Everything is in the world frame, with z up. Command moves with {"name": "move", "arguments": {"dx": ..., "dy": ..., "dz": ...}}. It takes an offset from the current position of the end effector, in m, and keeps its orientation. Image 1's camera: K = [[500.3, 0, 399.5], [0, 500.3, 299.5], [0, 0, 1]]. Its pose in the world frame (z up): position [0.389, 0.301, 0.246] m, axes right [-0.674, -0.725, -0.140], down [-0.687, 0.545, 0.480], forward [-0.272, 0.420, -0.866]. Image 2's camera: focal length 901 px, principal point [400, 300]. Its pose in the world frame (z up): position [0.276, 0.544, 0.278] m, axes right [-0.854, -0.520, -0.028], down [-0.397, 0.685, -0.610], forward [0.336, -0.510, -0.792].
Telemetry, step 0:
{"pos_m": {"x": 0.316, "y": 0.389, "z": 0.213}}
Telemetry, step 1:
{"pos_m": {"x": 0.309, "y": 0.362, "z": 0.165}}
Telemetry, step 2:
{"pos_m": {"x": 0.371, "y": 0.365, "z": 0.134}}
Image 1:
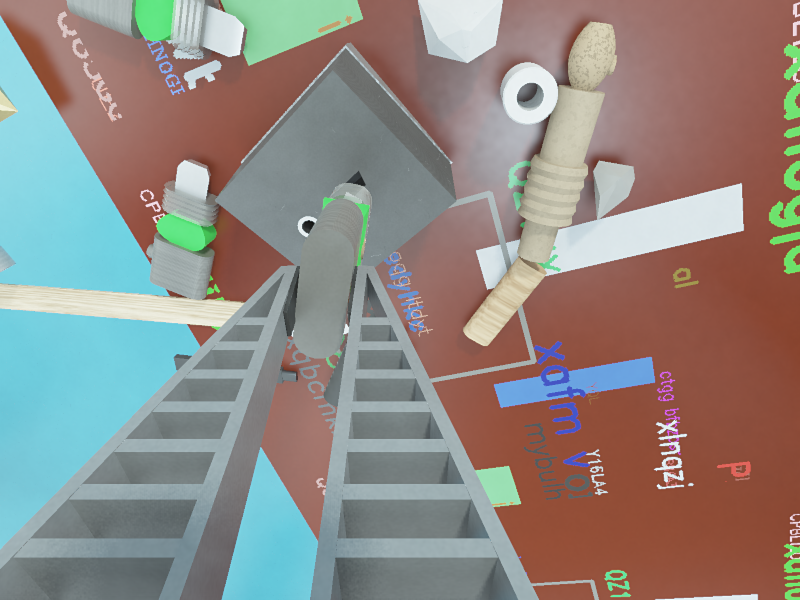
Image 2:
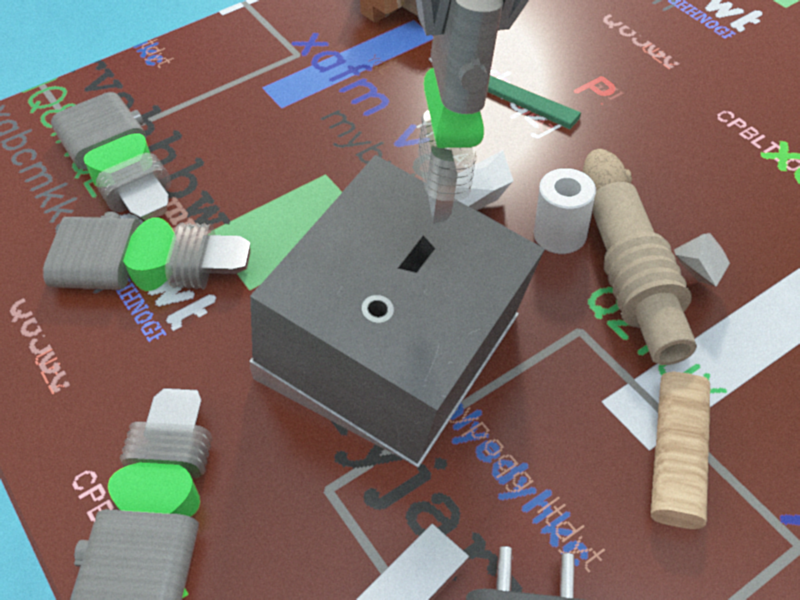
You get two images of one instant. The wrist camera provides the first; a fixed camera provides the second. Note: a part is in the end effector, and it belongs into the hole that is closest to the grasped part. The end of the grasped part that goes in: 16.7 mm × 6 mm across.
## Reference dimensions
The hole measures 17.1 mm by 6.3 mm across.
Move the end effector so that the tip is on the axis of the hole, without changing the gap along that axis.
{"name": "move", "arguments": {"dx": 0.002, "dy": 0.003, "dz": 0.000}}

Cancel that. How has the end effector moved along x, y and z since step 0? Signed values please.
{"x": 0.055, "y": -0.024, "z": -0.079}

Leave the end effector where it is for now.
{"name": "move", "arguments": {"dx": 0.000, "dy": 0.000, "dz": 0.000}}
